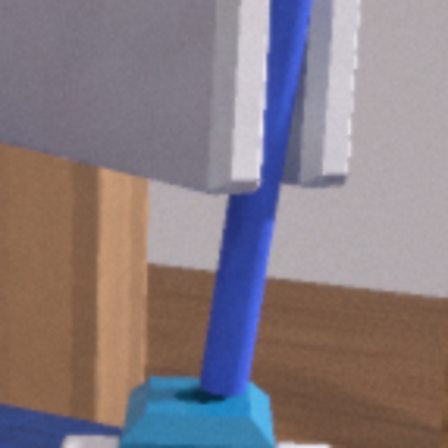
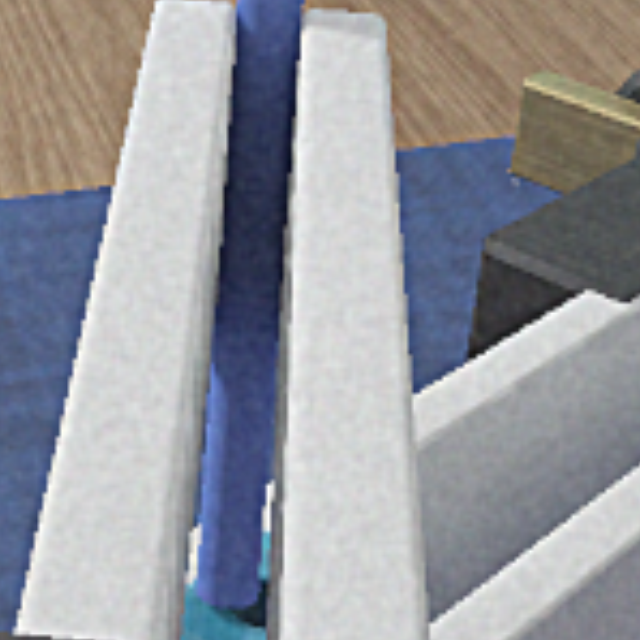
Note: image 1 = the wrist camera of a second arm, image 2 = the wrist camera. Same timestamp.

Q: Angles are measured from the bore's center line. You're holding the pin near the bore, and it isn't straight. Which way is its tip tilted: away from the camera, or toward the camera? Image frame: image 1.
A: away
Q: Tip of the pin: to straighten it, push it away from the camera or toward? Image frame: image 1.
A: Toward
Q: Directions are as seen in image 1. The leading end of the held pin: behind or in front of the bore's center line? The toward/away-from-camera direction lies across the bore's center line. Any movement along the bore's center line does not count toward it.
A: behind
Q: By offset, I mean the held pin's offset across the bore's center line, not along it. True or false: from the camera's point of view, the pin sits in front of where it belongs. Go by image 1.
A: False
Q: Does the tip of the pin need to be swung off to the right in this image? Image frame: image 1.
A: Yes.
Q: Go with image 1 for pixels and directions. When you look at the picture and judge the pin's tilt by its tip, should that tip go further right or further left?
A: The tip should go further right.
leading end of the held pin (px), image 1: [222, 385]
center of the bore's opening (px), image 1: [199, 395]
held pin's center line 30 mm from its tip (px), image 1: [280, 30]
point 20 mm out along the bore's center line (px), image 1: [209, 155]
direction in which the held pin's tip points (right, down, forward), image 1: [-0.12, 0.91, 0.39]
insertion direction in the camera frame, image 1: [-0.03, 0.97, 0.25]
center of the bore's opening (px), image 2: [264, 602]
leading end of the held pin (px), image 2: [226, 592]
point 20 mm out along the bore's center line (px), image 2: [287, 323]
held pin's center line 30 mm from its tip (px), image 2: [261, 129]
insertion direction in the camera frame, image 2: [-0.05, 0.94, 0.33]
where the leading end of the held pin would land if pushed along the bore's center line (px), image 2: [226, 598]
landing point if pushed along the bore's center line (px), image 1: [222, 391]
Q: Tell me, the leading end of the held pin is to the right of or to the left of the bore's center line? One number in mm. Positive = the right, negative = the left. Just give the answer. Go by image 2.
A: -2.4
